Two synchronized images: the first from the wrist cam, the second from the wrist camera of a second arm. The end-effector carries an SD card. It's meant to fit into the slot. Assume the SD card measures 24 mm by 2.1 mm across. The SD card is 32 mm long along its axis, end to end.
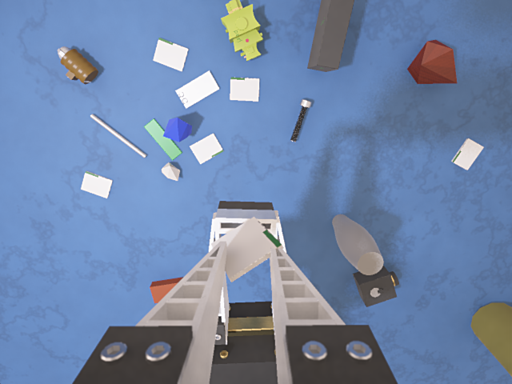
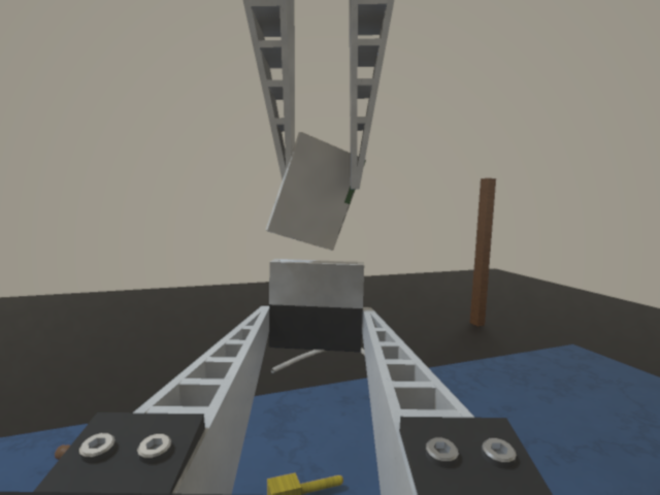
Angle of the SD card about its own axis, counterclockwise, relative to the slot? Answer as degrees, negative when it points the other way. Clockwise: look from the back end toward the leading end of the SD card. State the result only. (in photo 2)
29
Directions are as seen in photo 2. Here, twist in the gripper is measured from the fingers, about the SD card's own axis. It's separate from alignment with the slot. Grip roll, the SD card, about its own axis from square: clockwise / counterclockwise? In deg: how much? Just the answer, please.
counterclockwise, 26 degrees
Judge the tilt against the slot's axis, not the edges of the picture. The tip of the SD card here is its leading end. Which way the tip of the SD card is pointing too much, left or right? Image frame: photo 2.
It points too much to the left.
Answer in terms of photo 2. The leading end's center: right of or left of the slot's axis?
left
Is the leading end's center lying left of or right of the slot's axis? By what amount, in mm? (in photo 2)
left, 5.8 mm
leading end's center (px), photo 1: (233, 231)
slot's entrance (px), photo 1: (245, 226)
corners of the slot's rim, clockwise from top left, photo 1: (220, 223), (271, 224), (270, 229), (220, 228)
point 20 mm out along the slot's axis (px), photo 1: (246, 243)
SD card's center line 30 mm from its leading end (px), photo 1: (255, 260)
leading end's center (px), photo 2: (300, 240)
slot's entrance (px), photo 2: (317, 261)
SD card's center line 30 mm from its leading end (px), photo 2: (331, 152)
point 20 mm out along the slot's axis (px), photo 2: (319, 199)
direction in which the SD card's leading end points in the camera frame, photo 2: [-0.34, 0.93, 0.11]
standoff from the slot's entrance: 6.6 mm
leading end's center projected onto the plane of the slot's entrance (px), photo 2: (299, 261)
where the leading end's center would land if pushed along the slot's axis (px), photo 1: (234, 226)
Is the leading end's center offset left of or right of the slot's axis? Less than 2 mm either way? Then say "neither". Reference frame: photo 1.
left
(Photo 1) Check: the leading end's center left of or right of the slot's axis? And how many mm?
left, 5.9 mm
